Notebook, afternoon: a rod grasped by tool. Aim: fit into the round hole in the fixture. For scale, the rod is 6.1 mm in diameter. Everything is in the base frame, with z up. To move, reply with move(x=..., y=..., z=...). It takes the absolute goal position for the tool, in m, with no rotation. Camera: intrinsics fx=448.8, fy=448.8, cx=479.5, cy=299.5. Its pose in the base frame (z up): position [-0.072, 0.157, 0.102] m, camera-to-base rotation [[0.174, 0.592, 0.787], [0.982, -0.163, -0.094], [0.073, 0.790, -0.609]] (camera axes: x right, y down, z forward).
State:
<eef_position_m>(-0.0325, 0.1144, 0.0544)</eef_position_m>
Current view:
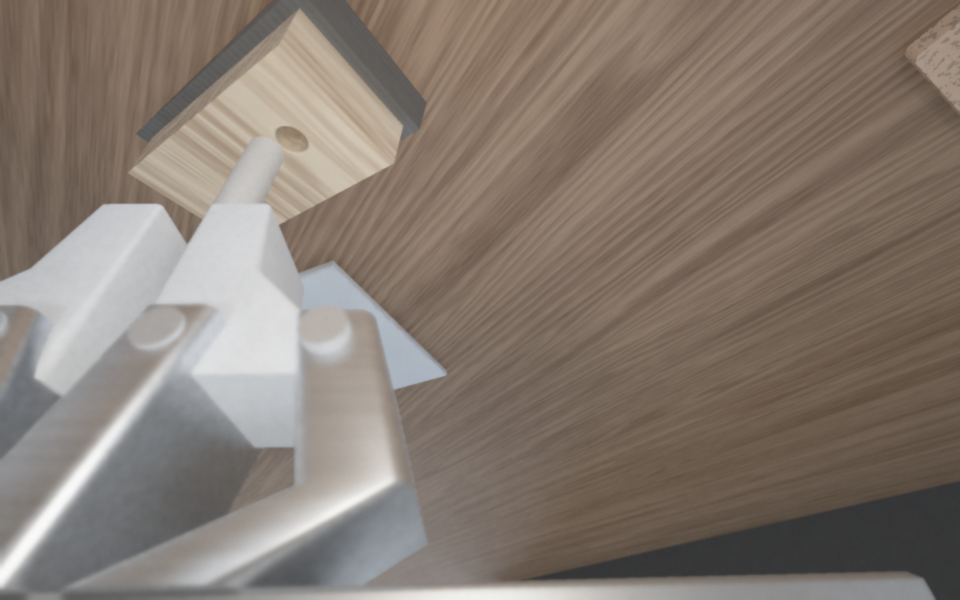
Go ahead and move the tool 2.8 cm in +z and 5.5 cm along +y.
move(x=-0.0325, y=0.1694, z=0.0824)
